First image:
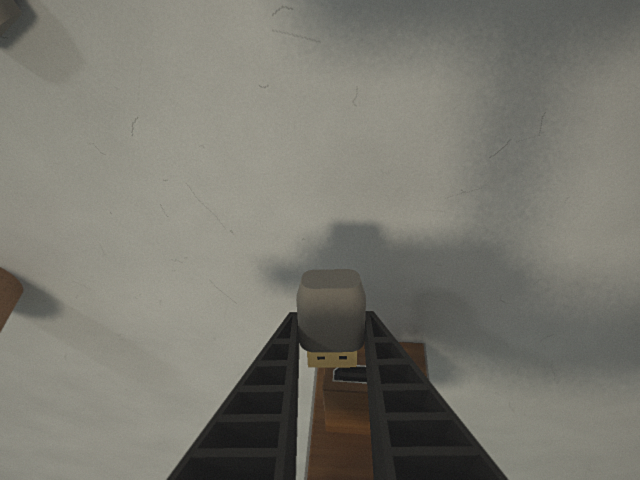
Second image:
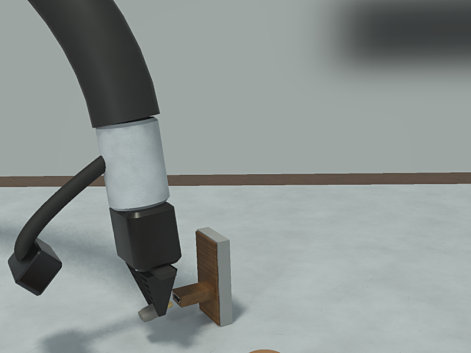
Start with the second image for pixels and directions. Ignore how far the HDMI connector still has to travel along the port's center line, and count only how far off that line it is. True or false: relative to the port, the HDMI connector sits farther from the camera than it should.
False

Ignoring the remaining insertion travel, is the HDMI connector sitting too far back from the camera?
No.

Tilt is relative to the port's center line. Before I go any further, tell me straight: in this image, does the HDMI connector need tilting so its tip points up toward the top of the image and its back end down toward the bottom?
No

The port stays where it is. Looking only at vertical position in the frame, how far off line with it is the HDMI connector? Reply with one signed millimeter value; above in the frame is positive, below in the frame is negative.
-2.3 mm

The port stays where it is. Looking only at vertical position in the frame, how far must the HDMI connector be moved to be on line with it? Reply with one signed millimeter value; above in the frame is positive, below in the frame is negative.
+2.3 mm

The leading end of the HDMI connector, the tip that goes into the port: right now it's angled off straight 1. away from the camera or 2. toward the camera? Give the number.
2

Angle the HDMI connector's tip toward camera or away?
away

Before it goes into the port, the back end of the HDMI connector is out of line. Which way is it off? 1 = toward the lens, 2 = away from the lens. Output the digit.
2
